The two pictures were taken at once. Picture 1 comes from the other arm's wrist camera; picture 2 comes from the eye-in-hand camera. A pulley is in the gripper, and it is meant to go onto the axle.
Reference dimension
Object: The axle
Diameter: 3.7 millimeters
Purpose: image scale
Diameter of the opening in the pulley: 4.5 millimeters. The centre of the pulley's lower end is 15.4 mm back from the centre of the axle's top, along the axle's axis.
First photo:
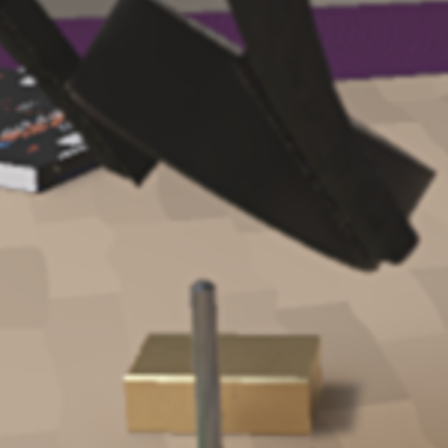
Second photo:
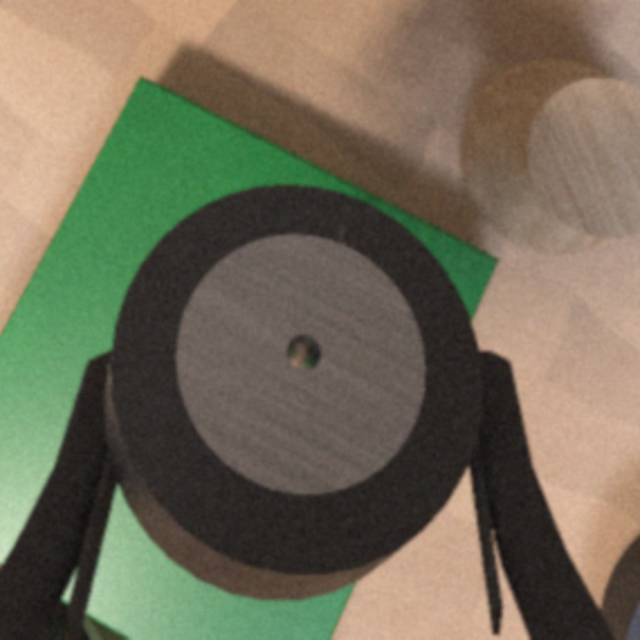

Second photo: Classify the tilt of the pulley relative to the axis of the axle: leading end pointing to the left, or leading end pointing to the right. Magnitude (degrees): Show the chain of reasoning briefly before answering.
Leading end at [281, 395]
10 mm back along its center line: [295, 369]
If it were straight, that would be at [276, 416]
The difference has a component of 17.6 px to the right
At about 7.69 px/mm, that's 17.6 / 7.69 = 2.3 mm
Its back end leans asin(2.3 / 10) = 13° that way, so its leading end points to the left
Answer: 13° left

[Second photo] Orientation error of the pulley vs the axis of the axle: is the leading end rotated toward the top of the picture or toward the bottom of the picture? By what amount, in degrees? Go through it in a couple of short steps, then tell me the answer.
Leading end at [281, 395]
10 mm back along its center line: [295, 369]
If it were straight, that would be at [276, 416]
The difference has a component of 43.2 px toward the top of the picture
At about 8.26 px/mm, that's 43.2 / 8.26 = 5.2 mm
Its back end leans asin(5.2 / 10) = 31° that way, so its leading end points toward the bottom of the picture
Answer: 31° down
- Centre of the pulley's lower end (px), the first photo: [221, 181]
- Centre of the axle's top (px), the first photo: [202, 280]
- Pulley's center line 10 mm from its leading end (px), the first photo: [260, 116]
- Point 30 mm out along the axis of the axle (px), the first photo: [193, 67]
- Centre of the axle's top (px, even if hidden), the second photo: [254, 368]
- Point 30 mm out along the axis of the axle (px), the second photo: [232, 425]
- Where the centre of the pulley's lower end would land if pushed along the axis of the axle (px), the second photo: [287, 369]
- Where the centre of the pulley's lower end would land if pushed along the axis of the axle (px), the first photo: [226, 290]

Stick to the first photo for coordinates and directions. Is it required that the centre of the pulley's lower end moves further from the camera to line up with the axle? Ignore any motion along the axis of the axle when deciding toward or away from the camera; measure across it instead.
Yes

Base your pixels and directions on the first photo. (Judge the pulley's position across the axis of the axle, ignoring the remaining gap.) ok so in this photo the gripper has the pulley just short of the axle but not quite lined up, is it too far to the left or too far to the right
too far to the right

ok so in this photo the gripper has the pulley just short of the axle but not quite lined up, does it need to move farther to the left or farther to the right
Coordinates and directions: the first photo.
farther to the left

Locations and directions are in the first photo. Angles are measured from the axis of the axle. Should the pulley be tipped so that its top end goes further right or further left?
left

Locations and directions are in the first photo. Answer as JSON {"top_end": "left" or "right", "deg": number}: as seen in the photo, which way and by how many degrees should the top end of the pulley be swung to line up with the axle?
{"top_end": "left", "deg": 33}
